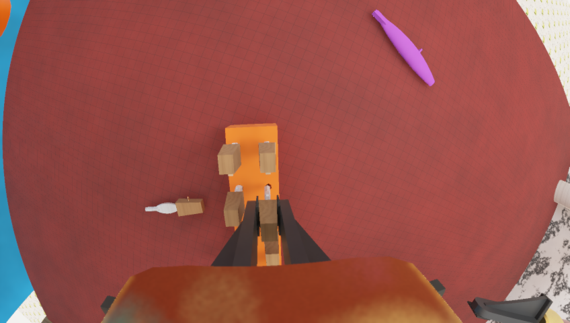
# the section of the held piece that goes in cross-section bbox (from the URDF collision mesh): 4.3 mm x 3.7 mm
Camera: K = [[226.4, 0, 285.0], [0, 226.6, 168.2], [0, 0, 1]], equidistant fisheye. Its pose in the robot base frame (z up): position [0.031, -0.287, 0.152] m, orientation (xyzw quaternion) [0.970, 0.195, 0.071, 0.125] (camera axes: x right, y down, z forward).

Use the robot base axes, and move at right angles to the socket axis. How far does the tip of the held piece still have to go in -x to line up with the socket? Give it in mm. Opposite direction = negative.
-1.6
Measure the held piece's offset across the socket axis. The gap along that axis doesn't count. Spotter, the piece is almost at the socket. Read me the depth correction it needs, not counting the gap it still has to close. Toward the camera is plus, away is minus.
-1.7 mm
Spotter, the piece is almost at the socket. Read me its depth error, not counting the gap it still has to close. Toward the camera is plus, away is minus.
+1.7 mm
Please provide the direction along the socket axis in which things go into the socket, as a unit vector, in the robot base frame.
[0.00, 0.00, -1.00]
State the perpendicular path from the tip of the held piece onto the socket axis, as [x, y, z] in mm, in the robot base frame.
[1.6, -1.2, 0.0]
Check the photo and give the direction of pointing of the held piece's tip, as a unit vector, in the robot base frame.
[0.00, 0.00, -1.00]
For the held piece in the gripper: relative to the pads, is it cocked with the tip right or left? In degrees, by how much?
0°
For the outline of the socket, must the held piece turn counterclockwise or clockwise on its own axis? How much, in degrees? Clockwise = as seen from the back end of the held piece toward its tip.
Unclear from this view: probably between 12° clockwise and 30° counterclockwise. A closer look or another angle would help.
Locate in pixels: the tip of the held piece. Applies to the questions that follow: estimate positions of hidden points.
(267, 187)
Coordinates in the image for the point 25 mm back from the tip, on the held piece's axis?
(267, 202)
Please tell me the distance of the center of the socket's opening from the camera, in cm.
16.4 cm
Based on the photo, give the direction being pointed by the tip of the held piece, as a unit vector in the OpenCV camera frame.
[-0.09, -0.27, 0.96]
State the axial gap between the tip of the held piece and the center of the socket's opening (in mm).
6.6
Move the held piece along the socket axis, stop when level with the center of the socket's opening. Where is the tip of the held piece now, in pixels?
(267, 184)
